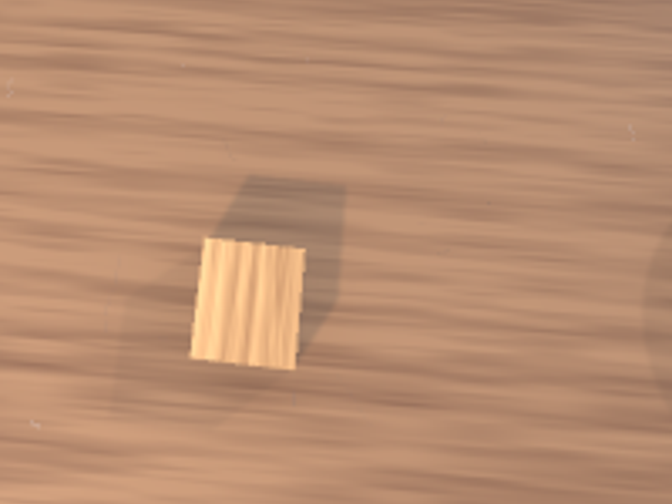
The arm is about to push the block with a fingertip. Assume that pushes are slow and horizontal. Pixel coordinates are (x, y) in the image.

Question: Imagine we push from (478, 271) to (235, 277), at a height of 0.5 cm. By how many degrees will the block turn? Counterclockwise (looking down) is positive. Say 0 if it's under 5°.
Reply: 51
